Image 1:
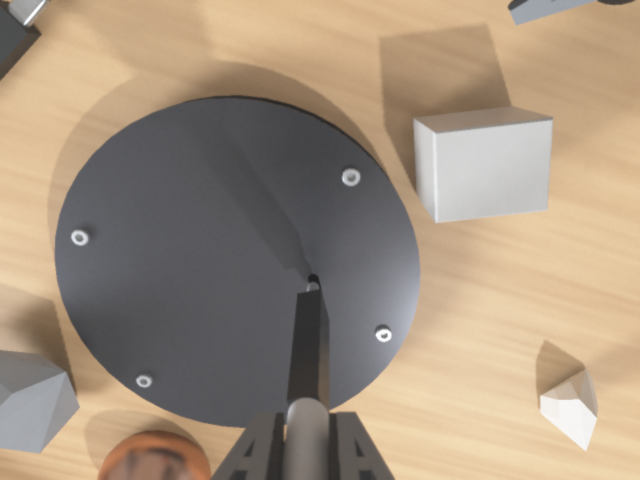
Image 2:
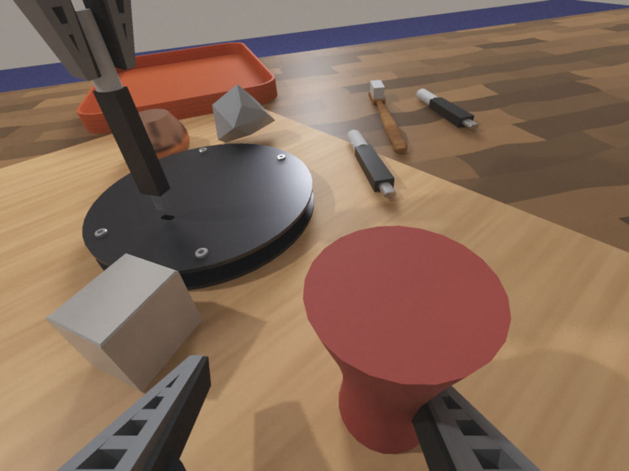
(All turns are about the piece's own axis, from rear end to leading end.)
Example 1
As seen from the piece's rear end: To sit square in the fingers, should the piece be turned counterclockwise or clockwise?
clockwise
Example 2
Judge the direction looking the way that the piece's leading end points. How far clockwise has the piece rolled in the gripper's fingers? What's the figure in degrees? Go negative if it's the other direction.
-12.9
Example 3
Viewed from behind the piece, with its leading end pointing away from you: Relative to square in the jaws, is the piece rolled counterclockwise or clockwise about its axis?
counterclockwise
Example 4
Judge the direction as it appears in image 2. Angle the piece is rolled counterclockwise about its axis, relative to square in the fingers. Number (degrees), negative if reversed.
12.9
